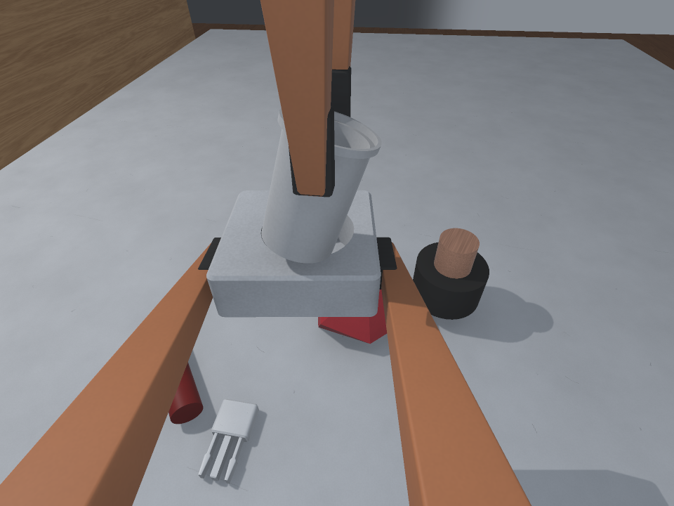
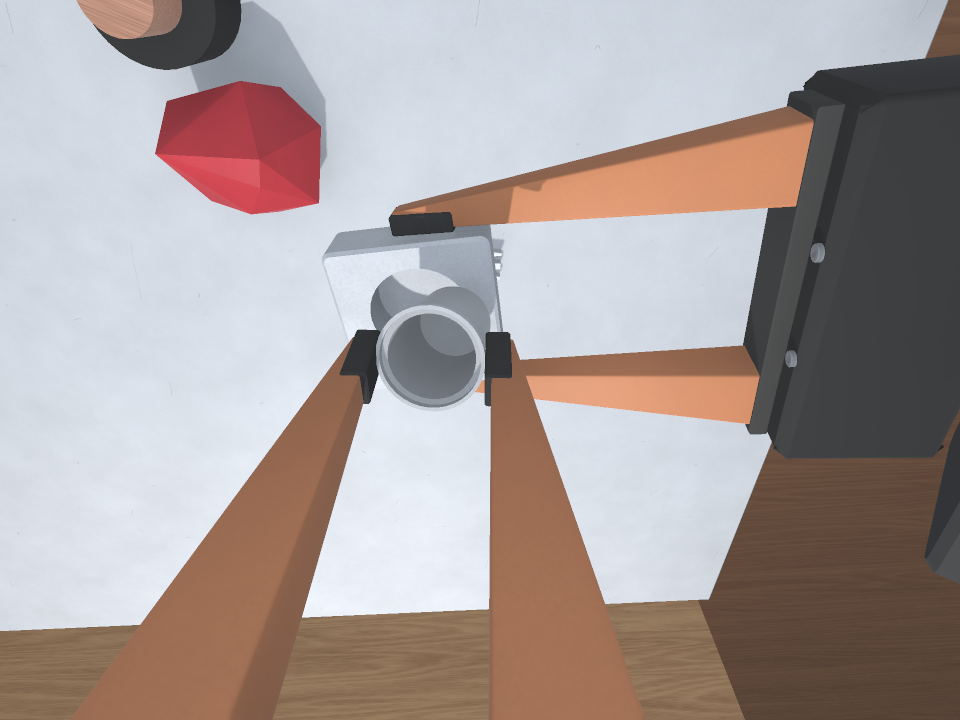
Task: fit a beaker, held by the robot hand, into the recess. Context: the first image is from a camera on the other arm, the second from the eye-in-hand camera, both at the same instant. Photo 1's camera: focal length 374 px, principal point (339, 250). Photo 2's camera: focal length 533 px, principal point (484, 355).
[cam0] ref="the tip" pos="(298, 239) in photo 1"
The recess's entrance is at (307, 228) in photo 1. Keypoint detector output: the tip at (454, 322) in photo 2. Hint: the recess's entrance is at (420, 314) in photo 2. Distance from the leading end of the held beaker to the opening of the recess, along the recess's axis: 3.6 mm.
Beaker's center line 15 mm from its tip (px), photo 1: (310, 198)
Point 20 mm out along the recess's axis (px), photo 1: (304, 175)
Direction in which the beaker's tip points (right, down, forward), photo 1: [-0.30, 0.77, 0.56]
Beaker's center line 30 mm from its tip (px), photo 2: (435, 351)
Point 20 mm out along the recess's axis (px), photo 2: (412, 350)
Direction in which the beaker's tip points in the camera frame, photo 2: [0.11, -0.30, 0.95]
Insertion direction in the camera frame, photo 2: [0.01, -0.57, 0.82]
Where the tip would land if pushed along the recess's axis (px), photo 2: (454, 316)
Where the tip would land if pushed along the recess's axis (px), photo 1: (298, 248)
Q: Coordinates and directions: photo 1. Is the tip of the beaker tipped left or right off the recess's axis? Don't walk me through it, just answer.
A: Left
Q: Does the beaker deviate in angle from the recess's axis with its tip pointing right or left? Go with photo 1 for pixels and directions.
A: Left
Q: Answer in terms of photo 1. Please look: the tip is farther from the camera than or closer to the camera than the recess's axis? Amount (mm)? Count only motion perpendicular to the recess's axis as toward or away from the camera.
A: Closer, 10.2 mm
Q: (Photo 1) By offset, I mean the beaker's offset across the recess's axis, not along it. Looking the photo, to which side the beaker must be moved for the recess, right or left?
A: Right
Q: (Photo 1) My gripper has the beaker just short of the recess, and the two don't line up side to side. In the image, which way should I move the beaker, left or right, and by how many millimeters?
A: Right, 3.4 mm
